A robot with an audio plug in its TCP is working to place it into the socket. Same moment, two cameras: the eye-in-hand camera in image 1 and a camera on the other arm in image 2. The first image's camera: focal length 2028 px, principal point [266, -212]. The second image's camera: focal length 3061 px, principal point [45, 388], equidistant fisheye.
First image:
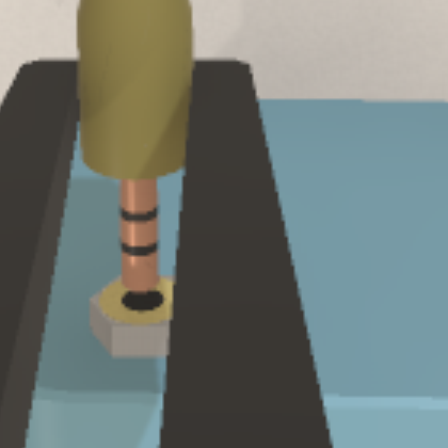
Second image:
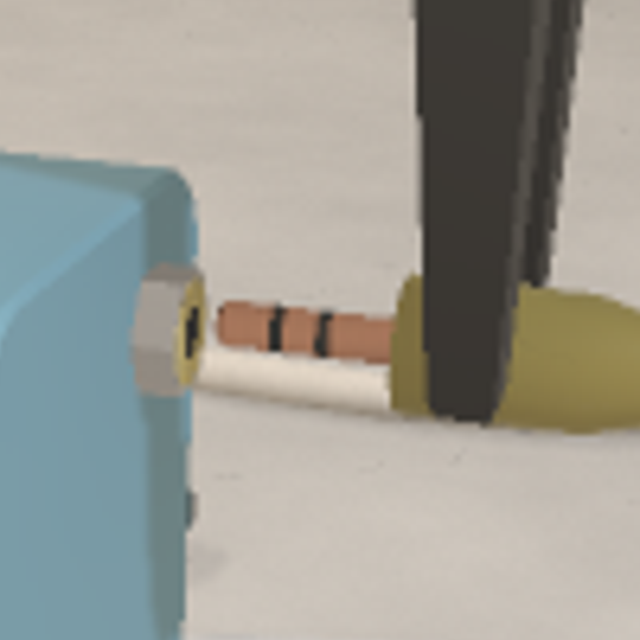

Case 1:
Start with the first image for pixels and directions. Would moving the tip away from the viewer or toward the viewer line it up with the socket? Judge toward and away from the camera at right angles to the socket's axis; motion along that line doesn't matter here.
Away
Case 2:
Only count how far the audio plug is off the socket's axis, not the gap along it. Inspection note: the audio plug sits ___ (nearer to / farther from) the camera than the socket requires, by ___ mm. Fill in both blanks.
Nearer to, 1 mm
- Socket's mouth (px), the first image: [142, 299]
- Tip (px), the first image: [140, 285]
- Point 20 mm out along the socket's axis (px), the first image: [138, 108]
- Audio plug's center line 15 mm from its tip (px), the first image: [137, 142]
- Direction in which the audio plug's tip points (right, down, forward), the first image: [0.00, 0.95, 0.31]
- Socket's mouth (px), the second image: [191, 332]
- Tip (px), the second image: [219, 322]
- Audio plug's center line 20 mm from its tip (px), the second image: [484, 352]
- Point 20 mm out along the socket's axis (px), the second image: [454, 362]
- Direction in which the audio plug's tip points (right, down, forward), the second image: [-0.95, -0.11, 0.29]
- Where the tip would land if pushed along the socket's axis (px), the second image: [191, 319]
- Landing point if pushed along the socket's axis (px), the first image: [141, 305]
